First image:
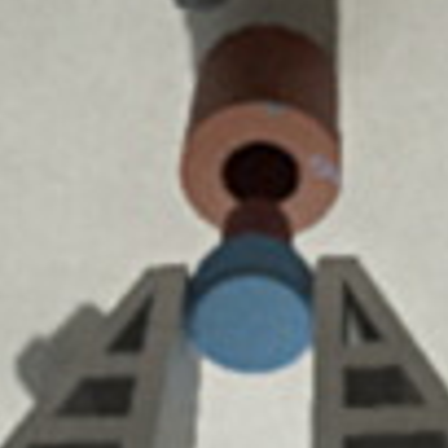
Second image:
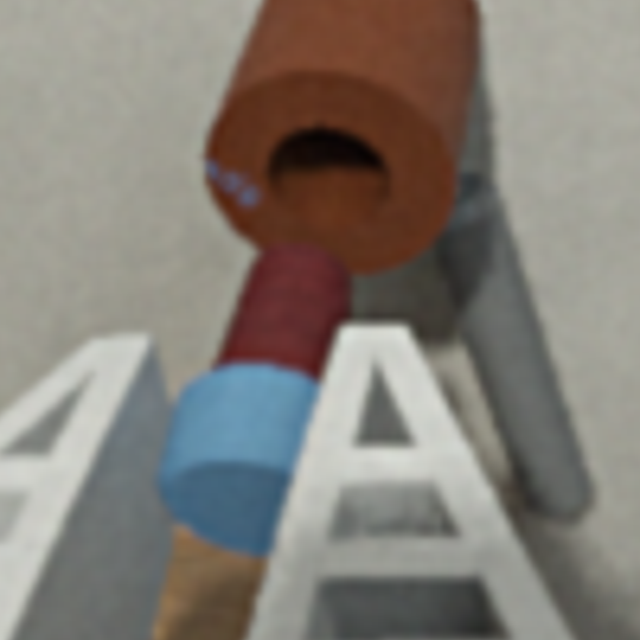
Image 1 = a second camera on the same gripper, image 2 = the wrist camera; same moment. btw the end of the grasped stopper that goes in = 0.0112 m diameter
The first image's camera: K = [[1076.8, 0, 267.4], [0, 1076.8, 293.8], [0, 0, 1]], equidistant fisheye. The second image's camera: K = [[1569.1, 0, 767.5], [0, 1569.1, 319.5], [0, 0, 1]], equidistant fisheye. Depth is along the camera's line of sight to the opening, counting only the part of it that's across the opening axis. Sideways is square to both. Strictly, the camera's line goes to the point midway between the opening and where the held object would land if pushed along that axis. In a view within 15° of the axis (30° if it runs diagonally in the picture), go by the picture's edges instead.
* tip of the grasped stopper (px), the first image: [257, 229]
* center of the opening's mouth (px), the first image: [260, 175]
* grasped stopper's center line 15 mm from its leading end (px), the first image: [254, 287]
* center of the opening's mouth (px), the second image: [328, 178]
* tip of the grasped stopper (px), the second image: [301, 279]
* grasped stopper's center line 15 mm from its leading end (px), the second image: [270, 418]
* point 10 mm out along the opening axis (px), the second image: [309, 246]
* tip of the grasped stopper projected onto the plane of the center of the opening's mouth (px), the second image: [327, 181]
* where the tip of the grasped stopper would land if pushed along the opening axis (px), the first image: [261, 173]
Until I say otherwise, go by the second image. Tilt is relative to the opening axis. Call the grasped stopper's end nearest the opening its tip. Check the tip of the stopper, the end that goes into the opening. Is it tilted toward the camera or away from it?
Toward the camera
